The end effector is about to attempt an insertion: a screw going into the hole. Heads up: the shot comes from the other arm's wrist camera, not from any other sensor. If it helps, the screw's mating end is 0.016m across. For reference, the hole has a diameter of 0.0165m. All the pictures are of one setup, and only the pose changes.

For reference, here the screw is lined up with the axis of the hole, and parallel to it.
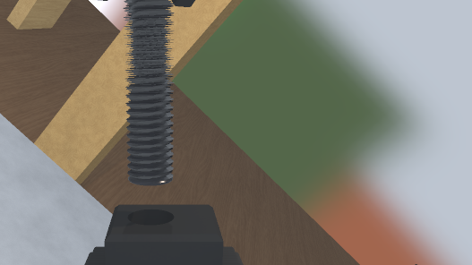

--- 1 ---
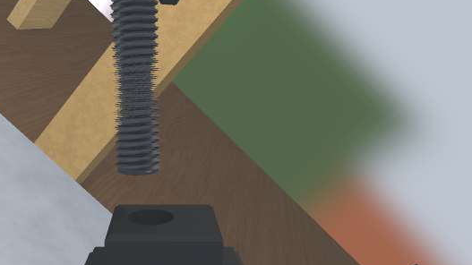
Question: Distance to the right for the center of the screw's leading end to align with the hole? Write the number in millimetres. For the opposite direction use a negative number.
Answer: +4.3

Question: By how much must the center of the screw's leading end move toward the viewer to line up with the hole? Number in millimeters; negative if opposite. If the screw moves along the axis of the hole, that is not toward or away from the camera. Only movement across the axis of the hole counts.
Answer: +5.4

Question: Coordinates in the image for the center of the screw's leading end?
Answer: x=138, y=171
